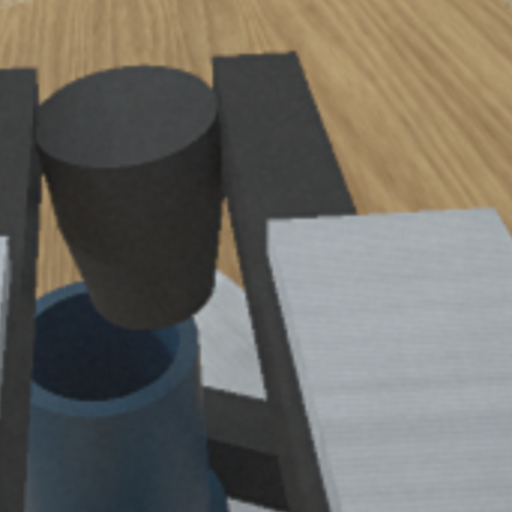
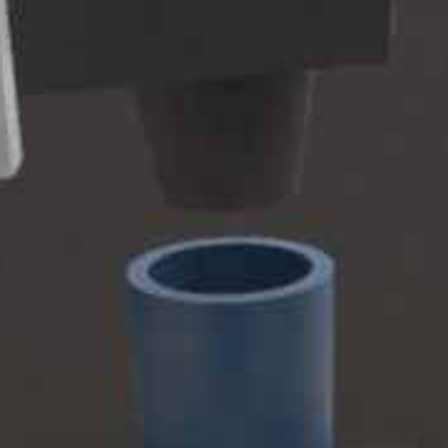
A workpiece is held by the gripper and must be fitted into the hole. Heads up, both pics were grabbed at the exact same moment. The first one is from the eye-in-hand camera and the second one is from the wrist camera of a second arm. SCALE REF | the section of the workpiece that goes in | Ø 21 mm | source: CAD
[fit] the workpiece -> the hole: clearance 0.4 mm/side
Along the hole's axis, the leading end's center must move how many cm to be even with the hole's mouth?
1.14 cm
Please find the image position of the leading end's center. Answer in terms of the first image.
(153, 286)
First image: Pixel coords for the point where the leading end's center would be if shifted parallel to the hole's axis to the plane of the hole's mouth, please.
(159, 355)
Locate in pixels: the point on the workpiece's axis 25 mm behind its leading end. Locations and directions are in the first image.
(125, 122)
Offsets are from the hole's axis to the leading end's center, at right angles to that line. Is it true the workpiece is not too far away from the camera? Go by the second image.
Yes
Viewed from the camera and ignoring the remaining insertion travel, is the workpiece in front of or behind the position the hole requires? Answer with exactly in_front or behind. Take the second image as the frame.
in_front
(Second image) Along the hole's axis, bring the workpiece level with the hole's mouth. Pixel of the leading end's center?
(233, 288)
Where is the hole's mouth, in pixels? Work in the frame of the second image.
(229, 267)
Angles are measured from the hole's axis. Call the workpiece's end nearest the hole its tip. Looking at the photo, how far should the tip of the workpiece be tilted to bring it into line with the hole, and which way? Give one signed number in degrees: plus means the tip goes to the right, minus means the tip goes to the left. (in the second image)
-3°
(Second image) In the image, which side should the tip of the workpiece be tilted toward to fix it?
Left
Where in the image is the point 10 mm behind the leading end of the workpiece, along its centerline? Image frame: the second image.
(223, 109)
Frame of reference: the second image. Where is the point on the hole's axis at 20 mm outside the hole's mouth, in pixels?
(224, 110)
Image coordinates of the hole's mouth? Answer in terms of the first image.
(99, 342)
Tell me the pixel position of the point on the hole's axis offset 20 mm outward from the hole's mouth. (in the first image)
(85, 220)
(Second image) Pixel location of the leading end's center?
(230, 196)
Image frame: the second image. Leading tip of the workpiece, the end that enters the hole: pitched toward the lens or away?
Toward the lens
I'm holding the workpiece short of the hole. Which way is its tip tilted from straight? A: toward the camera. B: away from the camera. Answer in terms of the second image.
A
